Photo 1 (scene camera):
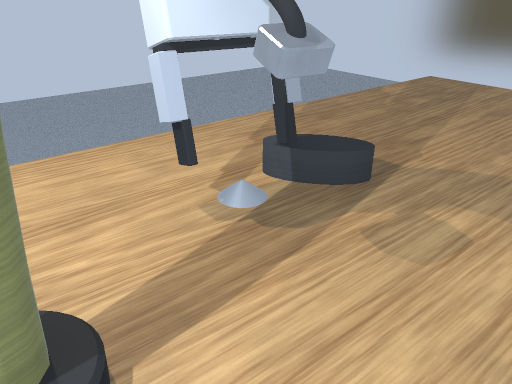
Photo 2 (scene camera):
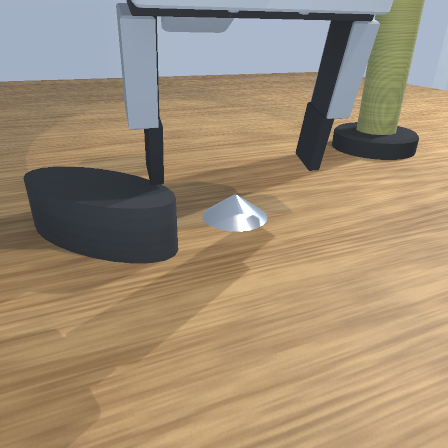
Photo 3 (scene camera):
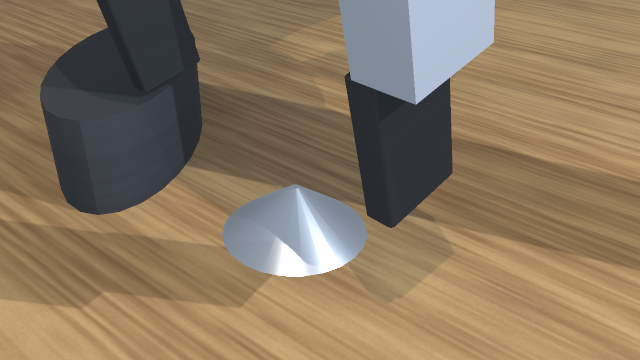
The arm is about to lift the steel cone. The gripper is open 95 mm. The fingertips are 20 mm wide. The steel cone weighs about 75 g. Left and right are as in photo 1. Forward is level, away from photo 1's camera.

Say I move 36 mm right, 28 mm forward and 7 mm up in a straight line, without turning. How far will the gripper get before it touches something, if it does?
All the way
